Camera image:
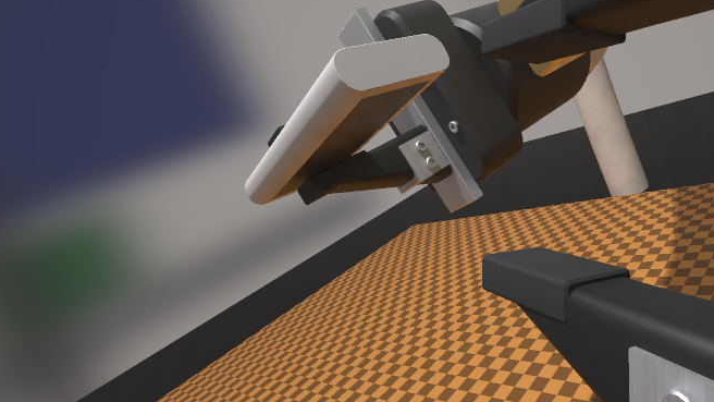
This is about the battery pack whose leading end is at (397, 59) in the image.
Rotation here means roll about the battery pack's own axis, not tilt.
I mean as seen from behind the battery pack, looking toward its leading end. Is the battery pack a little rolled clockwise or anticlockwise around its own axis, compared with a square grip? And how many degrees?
anticlockwise, 6°
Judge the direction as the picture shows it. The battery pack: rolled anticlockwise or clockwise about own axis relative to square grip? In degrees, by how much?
clockwise, 6°
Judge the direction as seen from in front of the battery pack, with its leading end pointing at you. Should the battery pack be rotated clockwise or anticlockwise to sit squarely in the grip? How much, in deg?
anticlockwise, 6°
